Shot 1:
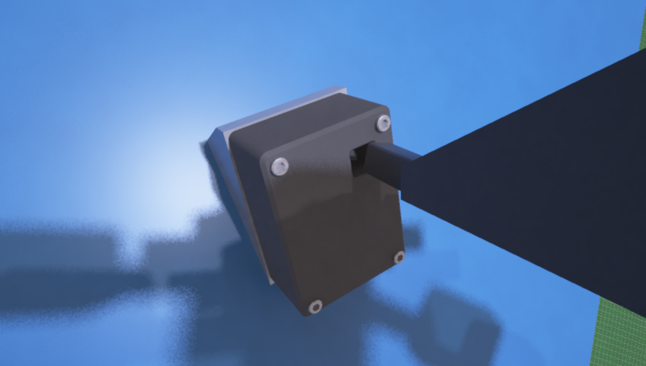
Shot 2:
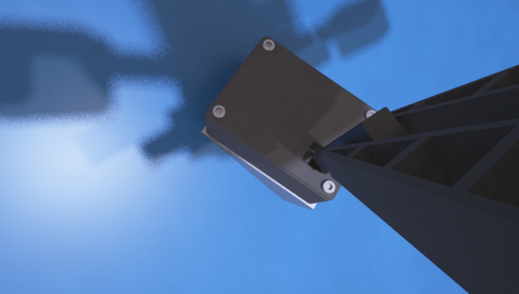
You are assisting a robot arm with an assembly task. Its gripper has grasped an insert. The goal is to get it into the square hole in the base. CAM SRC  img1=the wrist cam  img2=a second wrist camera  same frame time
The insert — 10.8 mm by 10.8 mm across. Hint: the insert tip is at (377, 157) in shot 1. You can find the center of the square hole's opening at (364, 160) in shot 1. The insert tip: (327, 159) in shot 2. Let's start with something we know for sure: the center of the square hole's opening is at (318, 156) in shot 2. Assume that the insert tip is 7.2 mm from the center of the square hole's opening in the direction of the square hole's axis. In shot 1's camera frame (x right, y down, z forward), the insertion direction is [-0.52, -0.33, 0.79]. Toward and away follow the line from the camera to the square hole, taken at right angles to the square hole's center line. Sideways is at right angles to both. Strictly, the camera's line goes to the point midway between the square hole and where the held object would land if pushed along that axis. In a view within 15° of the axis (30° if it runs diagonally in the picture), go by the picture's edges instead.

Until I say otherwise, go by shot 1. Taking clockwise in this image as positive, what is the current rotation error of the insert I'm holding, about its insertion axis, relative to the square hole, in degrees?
+23°

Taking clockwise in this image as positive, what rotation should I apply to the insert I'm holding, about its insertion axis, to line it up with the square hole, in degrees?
-23°

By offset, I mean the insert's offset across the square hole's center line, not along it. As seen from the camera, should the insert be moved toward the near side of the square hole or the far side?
far

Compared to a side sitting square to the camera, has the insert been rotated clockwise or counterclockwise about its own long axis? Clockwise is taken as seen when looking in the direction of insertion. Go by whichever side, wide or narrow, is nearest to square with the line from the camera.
Counterclockwise
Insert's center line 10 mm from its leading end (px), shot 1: (395, 165)
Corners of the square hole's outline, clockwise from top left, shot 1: (349, 151), (374, 141), (378, 167), (354, 179)
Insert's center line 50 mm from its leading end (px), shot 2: (382, 129)
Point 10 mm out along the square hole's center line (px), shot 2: (324, 152)
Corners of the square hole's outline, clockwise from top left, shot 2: (314, 140), (333, 153), (321, 173), (302, 159)
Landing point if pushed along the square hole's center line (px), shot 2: (322, 161)
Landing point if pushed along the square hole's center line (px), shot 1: (365, 152)

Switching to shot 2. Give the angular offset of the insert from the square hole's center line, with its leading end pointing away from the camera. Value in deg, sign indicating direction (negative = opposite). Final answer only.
-1
